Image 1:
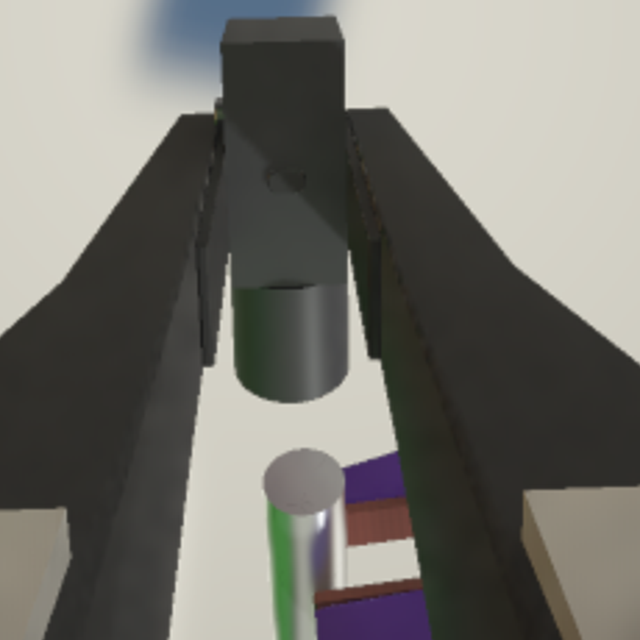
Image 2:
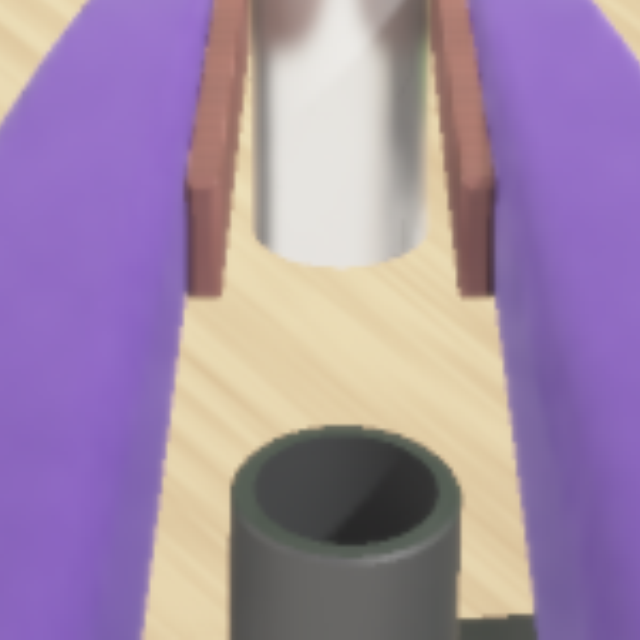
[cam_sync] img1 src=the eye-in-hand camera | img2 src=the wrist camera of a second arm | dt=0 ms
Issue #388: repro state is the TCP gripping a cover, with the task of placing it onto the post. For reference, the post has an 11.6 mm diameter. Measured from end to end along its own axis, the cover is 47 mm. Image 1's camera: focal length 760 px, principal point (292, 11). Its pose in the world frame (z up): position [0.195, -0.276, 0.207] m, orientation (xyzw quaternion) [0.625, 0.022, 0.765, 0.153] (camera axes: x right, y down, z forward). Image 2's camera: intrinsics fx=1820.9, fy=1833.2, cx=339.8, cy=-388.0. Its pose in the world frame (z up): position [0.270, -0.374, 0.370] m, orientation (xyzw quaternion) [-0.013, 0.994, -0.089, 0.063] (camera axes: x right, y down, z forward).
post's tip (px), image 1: (303, 480)
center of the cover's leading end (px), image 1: (291, 365)
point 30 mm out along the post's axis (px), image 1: (294, 291)
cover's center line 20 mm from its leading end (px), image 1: (287, 228)
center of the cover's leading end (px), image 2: (346, 487)
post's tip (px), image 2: (340, 223)
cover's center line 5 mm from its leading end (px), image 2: (344, 557)
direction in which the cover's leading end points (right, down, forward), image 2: [0.02, -0.99, -0.12]
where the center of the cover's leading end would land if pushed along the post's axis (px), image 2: (345, 218)
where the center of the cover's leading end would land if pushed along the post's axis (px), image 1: (298, 482)
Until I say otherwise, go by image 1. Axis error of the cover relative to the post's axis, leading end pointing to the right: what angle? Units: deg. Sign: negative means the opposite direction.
-1
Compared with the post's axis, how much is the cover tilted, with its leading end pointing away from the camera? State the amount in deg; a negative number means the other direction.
-1
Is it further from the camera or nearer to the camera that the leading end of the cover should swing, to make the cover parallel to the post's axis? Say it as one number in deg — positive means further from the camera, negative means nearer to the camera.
1
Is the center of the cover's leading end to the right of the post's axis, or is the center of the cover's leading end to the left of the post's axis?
left
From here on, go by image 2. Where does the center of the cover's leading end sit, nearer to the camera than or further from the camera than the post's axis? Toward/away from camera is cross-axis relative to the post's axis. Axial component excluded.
further
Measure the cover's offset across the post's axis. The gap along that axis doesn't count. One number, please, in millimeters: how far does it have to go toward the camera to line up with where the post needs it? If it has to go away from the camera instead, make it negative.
+1 mm
